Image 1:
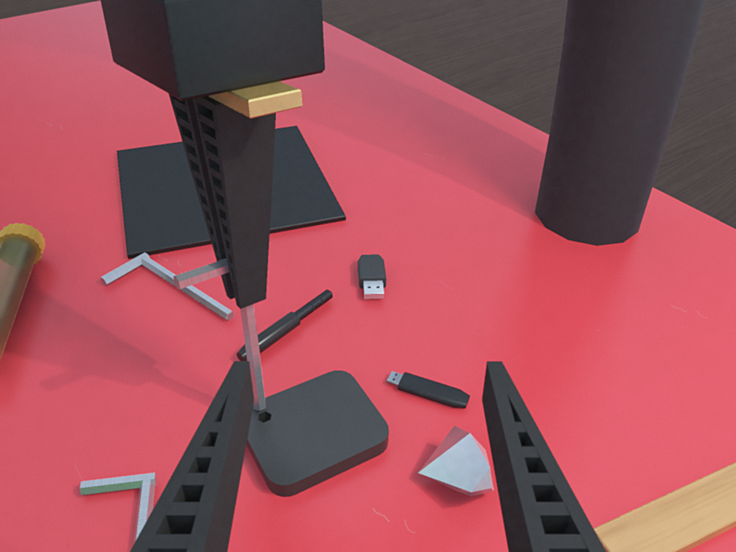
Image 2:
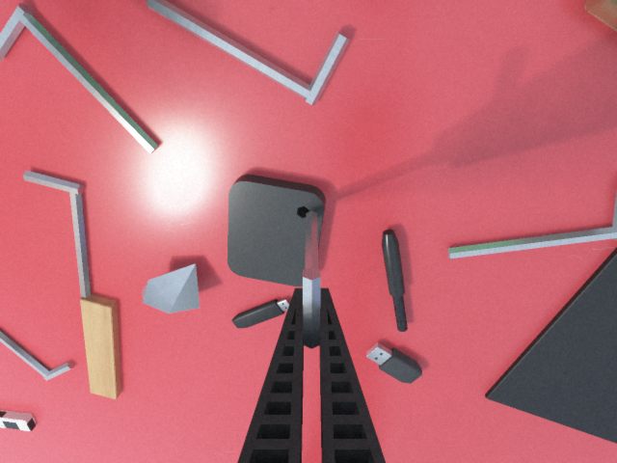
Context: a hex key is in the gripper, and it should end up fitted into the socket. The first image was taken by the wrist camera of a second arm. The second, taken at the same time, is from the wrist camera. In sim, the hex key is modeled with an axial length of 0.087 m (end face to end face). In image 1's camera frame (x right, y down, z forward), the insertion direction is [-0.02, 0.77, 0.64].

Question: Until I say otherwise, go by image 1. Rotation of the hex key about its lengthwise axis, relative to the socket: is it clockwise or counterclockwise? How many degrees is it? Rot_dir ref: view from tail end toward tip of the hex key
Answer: counterclockwise, 7.0°

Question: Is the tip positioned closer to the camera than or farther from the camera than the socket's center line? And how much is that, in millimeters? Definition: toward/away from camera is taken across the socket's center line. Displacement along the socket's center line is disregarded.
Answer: farther, 5 mm

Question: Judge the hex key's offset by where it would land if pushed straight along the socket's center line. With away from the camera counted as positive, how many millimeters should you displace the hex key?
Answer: -5 mm

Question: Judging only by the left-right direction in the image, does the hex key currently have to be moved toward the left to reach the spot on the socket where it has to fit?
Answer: No

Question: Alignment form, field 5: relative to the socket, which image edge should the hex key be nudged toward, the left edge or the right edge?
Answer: Right edge

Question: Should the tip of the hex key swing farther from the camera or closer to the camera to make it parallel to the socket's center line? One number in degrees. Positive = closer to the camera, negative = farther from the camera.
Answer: -8.7

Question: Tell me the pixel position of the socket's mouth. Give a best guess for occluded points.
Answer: (264, 416)

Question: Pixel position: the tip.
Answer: (260, 406)

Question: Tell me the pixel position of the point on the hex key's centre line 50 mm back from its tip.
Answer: (249, 324)

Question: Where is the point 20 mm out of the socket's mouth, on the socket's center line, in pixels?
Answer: (260, 389)

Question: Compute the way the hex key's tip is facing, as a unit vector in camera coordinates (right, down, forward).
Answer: [0.02, 0.86, 0.52]

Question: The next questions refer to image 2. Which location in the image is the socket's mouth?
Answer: (303, 212)

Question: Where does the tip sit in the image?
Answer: (311, 215)

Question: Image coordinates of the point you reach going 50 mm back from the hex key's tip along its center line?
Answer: (311, 276)

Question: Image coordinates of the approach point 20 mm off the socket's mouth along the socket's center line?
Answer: (296, 230)

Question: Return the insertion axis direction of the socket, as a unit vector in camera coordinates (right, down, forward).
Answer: [0.14, -0.51, 0.85]

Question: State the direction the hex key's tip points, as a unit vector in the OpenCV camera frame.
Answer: [0.00, -0.56, 0.83]

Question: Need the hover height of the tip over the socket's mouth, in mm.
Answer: 2 mm

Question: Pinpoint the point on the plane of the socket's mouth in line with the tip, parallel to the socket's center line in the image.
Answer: (312, 213)

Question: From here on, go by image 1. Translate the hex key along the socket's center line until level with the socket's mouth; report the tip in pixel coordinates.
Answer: (260, 409)

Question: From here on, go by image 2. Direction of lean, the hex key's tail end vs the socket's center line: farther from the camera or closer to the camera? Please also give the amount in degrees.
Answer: farther, 1.3°
